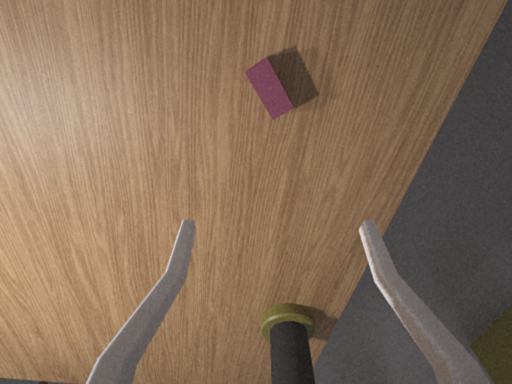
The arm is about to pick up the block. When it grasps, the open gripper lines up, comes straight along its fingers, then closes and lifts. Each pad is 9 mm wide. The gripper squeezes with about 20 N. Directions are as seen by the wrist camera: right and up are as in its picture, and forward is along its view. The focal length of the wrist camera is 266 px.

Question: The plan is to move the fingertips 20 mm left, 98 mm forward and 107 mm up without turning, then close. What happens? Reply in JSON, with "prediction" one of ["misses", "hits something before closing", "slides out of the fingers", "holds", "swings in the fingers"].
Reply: {"prediction": "holds"}

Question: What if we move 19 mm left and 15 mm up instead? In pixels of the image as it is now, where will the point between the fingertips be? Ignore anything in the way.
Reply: (240, 196)

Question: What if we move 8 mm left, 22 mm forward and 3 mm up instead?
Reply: (261, 215)

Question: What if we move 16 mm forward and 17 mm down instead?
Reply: (275, 251)

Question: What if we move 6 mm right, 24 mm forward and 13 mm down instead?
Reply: (284, 242)

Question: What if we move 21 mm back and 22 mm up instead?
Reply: (281, 181)

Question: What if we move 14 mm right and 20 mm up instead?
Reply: (304, 186)

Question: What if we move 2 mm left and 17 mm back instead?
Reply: (276, 230)
